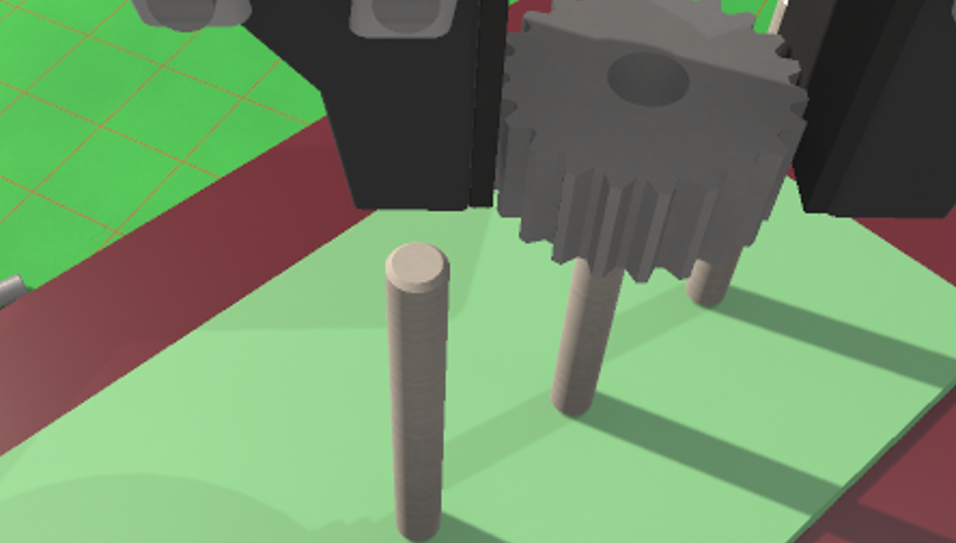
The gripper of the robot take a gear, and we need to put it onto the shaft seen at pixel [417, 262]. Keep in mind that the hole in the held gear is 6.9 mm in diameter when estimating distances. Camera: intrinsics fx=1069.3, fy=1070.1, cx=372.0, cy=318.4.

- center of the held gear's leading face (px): (627, 171)
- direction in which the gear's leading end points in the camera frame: [0.04, 0.59, 0.81]
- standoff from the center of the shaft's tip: 8.6 mm
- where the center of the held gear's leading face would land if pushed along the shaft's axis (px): (614, 231)
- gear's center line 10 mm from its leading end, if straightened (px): (645, 89)
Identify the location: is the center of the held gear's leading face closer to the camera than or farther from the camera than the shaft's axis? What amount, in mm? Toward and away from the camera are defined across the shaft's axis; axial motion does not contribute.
farther, 6.6 mm
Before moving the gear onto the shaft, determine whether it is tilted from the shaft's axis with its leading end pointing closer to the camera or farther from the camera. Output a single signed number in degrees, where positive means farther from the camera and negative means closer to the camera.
0.0
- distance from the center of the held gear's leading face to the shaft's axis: 20.0 mm
